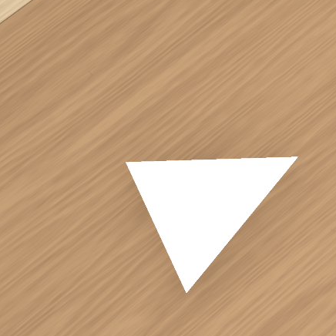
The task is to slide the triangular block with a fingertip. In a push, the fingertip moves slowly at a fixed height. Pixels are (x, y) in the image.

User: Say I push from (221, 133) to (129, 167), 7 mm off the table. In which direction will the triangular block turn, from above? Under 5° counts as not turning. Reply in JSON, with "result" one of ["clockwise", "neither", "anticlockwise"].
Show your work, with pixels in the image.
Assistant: In the image, it goes mostly left.
The center of mass is at (203, 203).
The push's line passes above the center of mass.
Pushing left, above the center of mass, turns it counterclockwise.
Answer: {"result": "anticlockwise"}
